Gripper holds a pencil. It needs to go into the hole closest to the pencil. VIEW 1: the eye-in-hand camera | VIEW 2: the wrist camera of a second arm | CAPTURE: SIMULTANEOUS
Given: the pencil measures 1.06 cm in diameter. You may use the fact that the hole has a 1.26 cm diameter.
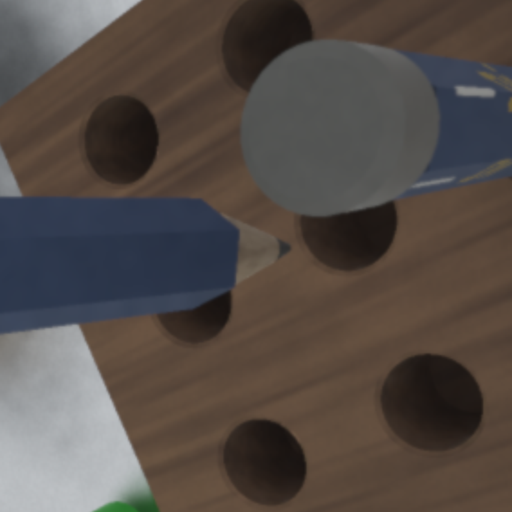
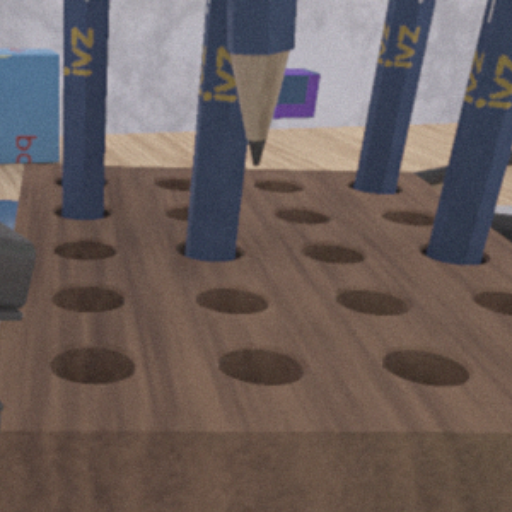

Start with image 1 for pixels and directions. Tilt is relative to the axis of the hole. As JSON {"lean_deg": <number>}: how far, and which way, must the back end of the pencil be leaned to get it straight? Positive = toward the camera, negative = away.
{"lean_deg": 4.3}
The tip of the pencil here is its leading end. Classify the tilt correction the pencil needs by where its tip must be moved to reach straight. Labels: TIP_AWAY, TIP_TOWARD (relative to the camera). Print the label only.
TIP_AWAY
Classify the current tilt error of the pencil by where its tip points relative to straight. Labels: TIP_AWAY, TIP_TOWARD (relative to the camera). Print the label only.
TIP_TOWARD
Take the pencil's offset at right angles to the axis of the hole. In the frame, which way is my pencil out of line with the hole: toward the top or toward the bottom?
bottom
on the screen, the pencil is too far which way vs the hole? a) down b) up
a
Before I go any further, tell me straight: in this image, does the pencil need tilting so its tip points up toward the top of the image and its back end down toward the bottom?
Yes
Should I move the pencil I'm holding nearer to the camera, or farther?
I should move it farther.
